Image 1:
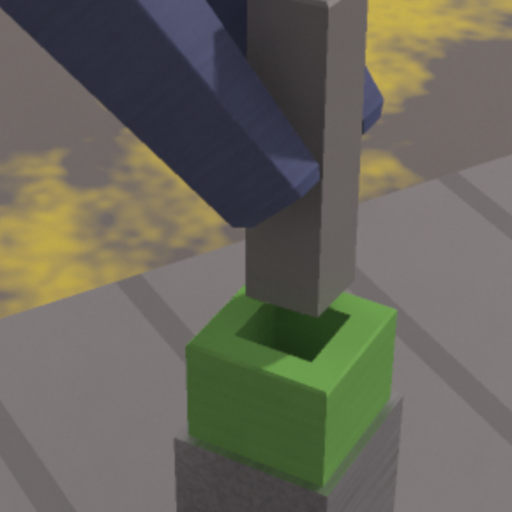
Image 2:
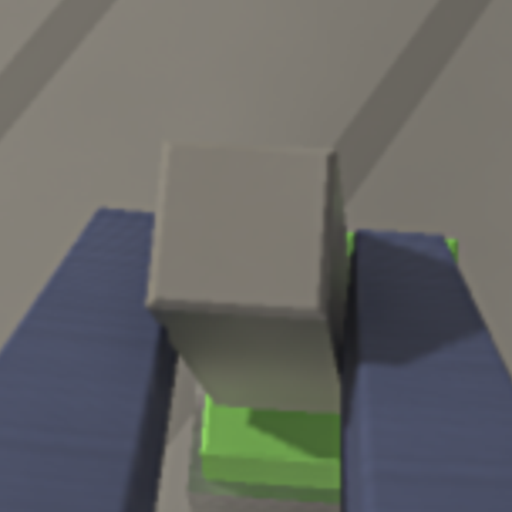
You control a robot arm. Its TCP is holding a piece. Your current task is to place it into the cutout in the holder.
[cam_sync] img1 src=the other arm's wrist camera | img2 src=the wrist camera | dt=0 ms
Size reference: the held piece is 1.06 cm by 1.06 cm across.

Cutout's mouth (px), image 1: [293, 325]
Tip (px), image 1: [300, 291]
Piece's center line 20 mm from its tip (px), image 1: [304, 154]
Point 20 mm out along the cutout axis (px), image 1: [296, 196]
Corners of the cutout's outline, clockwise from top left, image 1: [276, 289], [351, 315], [311, 362], [234, 335]
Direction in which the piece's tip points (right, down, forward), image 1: [-0.03, 0.85, 0.53]
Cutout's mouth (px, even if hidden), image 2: [332, 344]
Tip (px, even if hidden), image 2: [285, 348]
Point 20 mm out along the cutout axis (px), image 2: [347, 287]
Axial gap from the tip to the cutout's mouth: 2 mm
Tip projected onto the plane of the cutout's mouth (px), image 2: [284, 354]
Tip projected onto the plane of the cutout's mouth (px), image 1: [299, 306]
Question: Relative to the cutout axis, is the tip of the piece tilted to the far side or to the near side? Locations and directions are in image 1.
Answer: Near side
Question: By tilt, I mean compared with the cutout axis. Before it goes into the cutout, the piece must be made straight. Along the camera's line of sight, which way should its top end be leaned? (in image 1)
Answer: Toward the camera
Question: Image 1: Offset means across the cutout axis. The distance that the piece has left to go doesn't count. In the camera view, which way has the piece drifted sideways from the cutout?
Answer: To the right
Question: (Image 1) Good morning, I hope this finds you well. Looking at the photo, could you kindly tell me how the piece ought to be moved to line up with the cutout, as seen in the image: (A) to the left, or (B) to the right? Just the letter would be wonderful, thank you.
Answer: A
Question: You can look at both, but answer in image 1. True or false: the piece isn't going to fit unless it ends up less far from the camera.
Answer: True
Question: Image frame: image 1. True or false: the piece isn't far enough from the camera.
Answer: False
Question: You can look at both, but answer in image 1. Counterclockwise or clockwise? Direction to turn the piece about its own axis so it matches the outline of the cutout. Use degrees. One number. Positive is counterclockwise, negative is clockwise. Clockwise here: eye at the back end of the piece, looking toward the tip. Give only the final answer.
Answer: 0.0
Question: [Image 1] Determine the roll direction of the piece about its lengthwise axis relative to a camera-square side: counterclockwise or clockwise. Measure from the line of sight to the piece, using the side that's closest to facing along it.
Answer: Clockwise
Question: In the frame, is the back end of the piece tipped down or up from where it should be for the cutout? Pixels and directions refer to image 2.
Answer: down
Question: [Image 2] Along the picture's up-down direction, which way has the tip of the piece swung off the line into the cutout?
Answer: Upward
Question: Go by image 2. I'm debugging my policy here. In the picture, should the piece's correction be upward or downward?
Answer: Upward
